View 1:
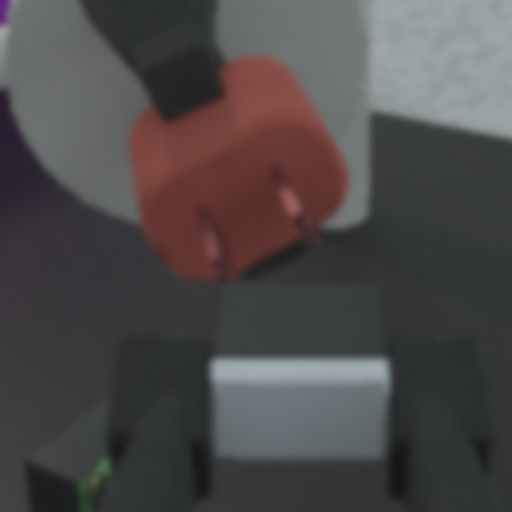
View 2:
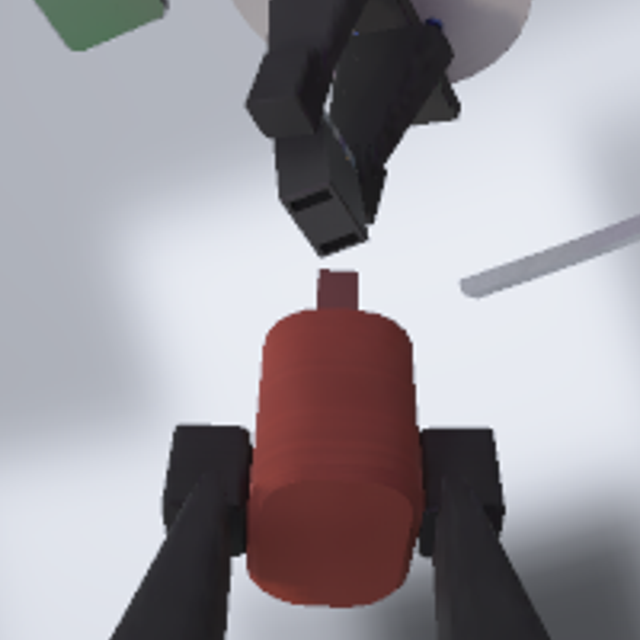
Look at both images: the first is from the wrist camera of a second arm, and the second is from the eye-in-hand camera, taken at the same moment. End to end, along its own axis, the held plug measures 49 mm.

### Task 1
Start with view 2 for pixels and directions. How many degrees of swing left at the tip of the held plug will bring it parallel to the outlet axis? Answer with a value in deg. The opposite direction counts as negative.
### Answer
6
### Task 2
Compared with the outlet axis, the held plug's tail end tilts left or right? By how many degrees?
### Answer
left, 6°
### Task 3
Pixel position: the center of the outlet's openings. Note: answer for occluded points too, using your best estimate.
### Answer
x=325, y=222
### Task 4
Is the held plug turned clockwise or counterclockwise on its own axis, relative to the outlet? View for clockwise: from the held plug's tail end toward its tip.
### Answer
clockwise
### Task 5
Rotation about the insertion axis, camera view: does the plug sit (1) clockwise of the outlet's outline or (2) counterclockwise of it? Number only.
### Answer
1
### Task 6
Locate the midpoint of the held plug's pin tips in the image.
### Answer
x=334, y=301
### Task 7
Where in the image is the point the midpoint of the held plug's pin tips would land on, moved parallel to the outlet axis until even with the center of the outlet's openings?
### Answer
x=321, y=204
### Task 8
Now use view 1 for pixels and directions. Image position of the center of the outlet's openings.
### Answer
x=299, y=319
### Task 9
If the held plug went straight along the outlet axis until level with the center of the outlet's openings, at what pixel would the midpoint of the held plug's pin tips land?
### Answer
x=261, y=328
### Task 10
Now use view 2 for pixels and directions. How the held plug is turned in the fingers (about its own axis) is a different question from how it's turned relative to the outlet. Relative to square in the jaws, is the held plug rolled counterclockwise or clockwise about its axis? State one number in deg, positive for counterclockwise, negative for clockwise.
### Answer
-4
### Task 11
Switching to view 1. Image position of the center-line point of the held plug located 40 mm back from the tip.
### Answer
x=227, y=149
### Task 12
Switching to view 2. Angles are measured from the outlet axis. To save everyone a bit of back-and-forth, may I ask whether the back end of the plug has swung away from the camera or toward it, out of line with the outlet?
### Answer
Toward
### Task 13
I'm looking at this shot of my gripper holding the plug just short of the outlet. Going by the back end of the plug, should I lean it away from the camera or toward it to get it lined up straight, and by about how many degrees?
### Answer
Away from the camera, 10°
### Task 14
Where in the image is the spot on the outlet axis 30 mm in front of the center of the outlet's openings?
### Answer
x=344, y=353
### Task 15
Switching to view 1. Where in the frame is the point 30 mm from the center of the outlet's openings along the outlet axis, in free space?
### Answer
x=300, y=225
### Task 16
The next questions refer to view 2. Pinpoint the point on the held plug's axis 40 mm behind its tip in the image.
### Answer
x=332, y=495
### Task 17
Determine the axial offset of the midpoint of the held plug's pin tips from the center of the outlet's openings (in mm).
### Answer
22.7 mm
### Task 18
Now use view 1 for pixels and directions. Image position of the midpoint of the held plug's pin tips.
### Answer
x=266, y=253
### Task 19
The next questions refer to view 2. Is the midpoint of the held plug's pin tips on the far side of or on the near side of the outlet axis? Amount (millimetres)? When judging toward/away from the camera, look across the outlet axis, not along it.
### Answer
near side, 4.7 mm
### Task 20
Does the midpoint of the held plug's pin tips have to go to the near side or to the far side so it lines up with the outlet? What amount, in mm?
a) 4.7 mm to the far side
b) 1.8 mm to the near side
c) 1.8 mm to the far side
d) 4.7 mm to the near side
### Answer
a
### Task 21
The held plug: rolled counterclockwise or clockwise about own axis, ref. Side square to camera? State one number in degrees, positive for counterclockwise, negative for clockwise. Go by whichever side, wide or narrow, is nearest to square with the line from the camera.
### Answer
-4
